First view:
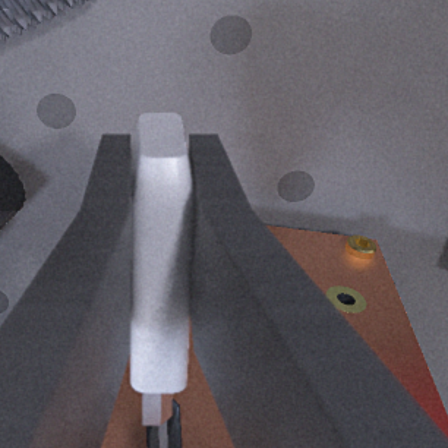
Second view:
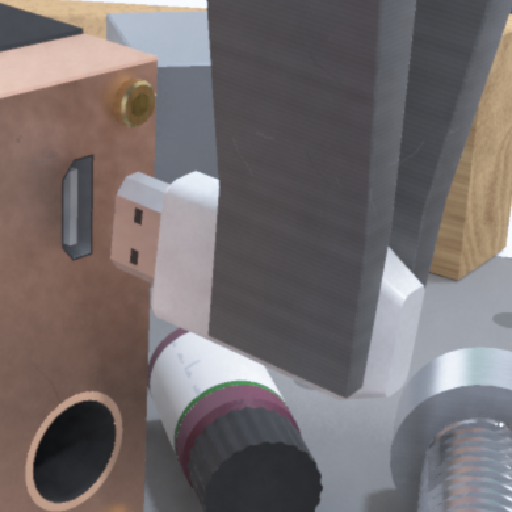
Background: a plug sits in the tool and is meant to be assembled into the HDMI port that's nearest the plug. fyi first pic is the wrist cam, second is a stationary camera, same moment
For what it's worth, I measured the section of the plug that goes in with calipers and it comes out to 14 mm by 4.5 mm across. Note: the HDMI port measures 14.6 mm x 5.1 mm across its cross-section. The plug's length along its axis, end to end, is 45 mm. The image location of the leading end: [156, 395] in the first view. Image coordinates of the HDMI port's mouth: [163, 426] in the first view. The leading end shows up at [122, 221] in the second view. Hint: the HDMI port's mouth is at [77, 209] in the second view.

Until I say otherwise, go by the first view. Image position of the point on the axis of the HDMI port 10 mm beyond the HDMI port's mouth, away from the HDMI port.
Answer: [175, 383]
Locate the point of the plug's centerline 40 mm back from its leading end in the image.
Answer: [161, 167]
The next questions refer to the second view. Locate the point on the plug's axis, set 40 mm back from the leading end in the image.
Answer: [370, 327]
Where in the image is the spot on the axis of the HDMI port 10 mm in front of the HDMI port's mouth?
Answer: [126, 230]
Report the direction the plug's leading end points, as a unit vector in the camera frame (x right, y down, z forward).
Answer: [-0.79, -0.35, 0.51]
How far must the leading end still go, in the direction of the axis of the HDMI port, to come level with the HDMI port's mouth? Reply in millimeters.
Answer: 6.6 mm
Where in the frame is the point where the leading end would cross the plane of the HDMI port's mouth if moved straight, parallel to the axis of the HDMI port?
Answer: [90, 208]
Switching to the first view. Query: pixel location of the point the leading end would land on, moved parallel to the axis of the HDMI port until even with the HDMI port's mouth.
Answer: [149, 423]
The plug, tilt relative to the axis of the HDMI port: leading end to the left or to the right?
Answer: right
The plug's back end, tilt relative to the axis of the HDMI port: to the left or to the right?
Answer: left
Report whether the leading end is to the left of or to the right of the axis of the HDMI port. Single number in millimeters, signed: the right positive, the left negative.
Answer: -2.4
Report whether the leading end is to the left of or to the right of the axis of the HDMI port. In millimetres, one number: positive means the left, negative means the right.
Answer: 2.4
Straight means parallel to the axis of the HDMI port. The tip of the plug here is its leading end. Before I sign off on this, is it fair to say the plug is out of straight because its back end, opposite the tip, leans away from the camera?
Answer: Yes
